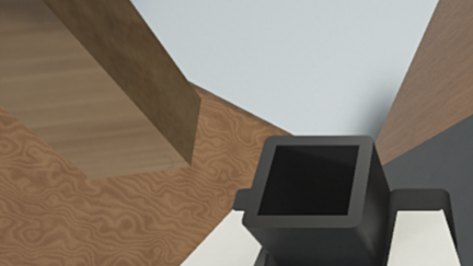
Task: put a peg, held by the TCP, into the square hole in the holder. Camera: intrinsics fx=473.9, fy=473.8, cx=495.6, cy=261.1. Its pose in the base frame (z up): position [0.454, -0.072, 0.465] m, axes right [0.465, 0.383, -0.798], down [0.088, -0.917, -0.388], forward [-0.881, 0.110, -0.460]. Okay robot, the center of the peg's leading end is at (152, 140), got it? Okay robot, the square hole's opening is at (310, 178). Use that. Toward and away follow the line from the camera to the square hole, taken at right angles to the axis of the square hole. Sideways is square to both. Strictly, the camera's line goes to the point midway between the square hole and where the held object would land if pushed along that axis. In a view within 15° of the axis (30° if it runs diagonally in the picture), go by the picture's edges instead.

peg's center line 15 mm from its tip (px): (34, 14)
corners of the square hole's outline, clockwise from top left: (276, 145), (359, 145), (347, 215), (256, 215)
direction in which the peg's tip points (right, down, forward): [0.00, 0.46, 0.89]
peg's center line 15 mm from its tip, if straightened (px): (34, 14)
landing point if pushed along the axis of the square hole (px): (200, 191)
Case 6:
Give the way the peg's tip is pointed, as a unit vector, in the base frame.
[-0.74, -0.33, -0.59]
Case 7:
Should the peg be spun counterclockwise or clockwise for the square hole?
Clockwise
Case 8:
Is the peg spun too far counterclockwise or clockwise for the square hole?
Counterclockwise
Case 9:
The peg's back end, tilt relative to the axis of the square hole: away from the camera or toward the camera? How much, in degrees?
0°
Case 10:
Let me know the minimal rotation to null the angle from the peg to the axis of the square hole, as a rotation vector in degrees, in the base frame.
[0, 0, 0]
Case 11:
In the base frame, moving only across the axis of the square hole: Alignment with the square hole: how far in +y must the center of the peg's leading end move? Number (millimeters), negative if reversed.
7.0
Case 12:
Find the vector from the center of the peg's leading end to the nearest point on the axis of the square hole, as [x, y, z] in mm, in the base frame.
[5.3, 7.0, -10.7]
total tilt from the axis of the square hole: 0°
